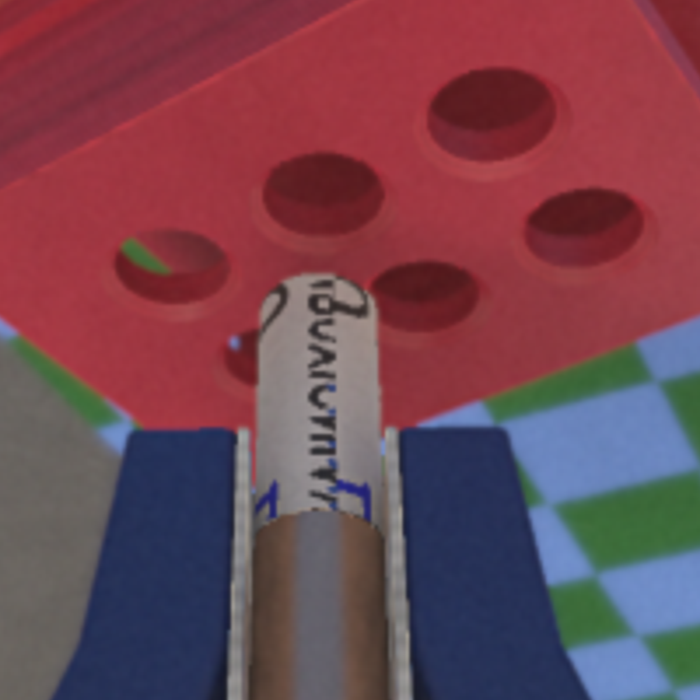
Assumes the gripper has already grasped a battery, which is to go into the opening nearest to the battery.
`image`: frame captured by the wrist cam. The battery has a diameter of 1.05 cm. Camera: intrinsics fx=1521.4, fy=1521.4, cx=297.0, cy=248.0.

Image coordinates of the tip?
(318, 310)
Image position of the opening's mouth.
(323, 205)
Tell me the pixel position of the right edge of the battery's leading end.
(373, 309)
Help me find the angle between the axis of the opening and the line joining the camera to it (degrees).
47°
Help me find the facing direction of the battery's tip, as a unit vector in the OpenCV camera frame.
[0.01, -0.72, 0.70]
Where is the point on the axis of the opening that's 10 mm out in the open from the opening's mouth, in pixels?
(324, 288)
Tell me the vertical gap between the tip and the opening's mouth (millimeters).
8 mm
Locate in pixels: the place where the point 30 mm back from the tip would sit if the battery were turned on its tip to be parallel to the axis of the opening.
(321, 608)
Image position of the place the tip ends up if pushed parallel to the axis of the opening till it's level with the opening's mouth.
(317, 244)
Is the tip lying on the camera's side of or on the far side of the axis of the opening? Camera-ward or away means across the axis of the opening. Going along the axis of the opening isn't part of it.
Far side
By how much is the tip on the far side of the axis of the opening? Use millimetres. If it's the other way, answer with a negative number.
5
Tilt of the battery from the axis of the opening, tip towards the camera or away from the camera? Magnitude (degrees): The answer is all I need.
Away, 3°
